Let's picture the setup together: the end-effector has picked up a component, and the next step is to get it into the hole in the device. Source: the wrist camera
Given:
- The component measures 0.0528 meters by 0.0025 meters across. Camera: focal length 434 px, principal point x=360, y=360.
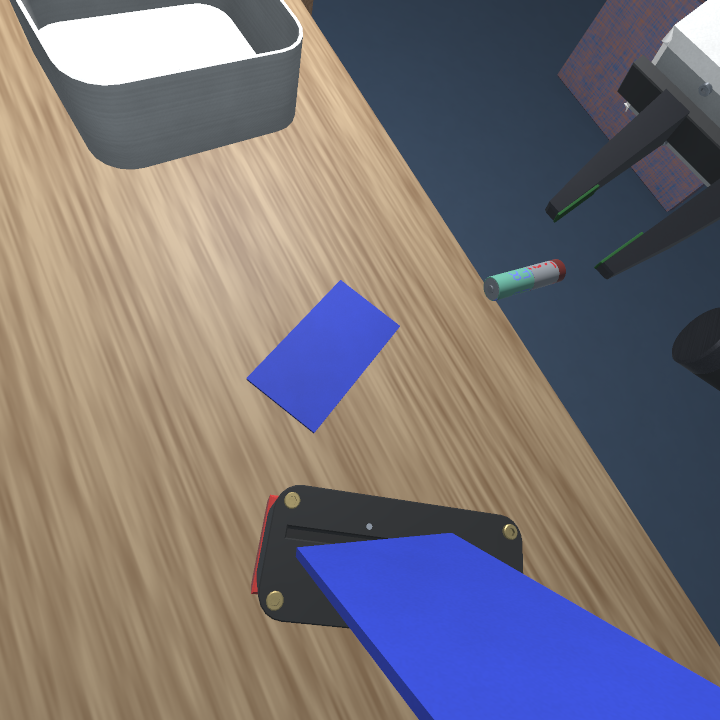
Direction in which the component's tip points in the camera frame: [-0.45, -0.01, 0.89]

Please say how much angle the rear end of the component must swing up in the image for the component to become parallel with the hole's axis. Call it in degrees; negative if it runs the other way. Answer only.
20
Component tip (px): x=380, y=543
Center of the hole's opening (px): x=367, y=542
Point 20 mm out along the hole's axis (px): x=384, y=543

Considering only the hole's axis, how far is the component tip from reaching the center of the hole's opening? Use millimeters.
Hard to tell from nearly end-on: about 3 to 19 mm. A side view would settle it.
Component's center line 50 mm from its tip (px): x=506, y=643
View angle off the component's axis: 37 deg

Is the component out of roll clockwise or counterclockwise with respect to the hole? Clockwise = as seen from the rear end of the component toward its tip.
Counterclockwise

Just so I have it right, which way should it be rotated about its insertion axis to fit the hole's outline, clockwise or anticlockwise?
Clockwise
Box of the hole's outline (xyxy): [286, 526, 443, 557]
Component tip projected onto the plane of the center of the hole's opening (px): x=367, y=542
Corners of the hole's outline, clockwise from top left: x=287, y=526, x=443, y=546, x=443, y=557, x=286, y=537
